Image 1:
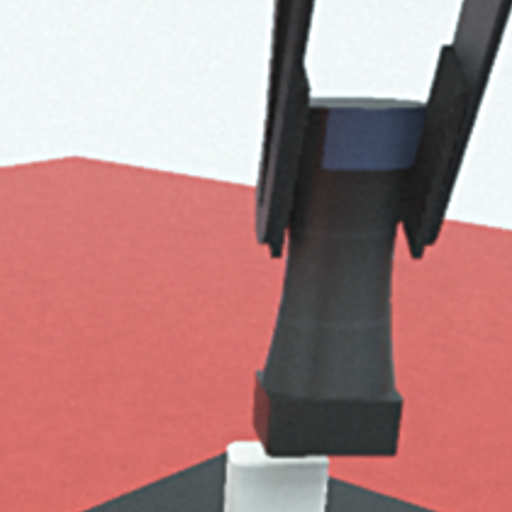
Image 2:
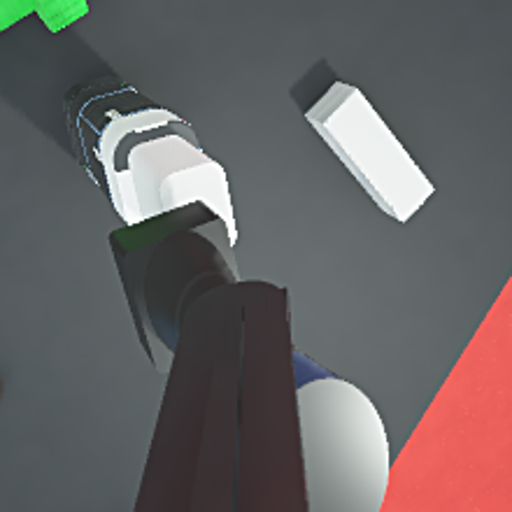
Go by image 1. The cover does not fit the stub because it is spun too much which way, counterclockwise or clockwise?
counterclockwise
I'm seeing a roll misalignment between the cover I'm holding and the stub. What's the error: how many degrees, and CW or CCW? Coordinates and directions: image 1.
3° CCW
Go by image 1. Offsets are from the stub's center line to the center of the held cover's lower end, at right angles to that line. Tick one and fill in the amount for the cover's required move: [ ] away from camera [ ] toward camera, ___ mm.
Away from camera, 9.3 mm
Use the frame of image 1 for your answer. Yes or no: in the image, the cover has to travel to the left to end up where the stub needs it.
Yes
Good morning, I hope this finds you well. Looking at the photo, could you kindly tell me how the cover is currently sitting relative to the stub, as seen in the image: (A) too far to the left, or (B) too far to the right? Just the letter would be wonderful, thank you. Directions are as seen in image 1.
B
